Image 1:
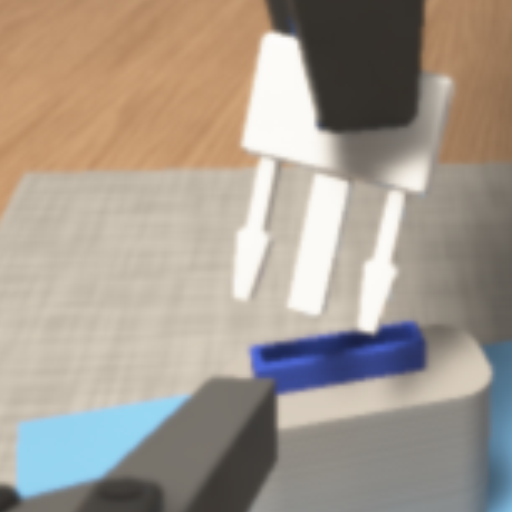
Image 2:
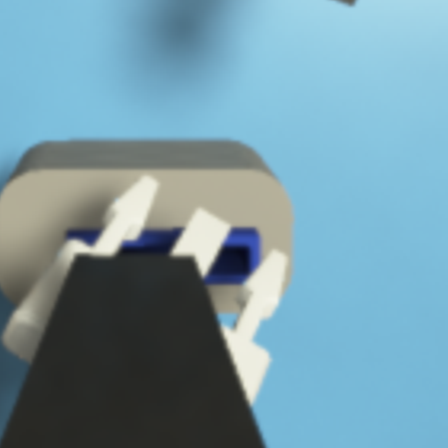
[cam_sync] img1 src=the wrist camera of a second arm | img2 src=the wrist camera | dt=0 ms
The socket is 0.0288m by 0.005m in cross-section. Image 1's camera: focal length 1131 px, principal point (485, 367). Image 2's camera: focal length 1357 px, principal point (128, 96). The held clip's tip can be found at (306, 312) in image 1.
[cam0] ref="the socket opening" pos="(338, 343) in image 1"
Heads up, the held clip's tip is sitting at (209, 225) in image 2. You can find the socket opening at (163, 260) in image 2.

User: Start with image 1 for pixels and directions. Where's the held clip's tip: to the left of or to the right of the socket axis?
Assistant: left
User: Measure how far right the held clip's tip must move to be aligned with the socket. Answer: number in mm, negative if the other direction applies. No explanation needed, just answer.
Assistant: 5
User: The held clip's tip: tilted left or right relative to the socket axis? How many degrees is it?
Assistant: 15.8° left
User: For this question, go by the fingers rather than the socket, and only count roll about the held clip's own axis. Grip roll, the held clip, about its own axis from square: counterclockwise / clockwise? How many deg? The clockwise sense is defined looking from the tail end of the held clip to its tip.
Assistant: 23.5° clockwise
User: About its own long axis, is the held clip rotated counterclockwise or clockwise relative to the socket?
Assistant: clockwise
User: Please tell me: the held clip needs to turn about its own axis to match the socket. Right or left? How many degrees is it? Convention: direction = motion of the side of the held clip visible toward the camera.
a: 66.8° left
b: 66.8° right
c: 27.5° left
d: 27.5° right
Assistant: d
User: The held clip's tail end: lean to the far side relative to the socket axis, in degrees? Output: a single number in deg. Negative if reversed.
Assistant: 22.1
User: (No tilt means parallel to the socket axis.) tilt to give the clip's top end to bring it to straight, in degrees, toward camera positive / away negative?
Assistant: +22.1°
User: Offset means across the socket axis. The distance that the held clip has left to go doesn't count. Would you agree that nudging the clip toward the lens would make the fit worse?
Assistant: Yes
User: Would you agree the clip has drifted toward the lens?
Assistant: Yes
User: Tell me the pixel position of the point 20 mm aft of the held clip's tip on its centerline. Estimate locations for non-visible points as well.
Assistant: (330, 198)
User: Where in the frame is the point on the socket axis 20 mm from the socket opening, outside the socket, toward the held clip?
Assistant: (332, 249)
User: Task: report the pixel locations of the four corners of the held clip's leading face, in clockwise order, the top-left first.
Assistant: (232, 296), (240, 293), (379, 329), (374, 332)
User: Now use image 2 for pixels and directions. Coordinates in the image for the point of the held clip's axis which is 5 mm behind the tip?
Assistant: (200, 241)
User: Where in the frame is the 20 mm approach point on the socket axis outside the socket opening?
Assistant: (167, 289)
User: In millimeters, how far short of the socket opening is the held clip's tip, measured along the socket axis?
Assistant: 13 mm
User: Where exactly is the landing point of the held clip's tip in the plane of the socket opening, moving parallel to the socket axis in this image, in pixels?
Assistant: (204, 210)
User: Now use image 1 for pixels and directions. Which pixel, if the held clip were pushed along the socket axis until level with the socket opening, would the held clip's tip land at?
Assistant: (311, 374)
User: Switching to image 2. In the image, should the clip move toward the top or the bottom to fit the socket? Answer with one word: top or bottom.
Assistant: bottom
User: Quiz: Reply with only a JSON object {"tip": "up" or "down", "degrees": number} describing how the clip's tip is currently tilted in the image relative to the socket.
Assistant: {"tip": "up", "degrees": 18.3}
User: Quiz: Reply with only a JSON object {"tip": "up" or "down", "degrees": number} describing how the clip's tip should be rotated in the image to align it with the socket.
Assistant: {"tip": "down", "degrees": 18.3}
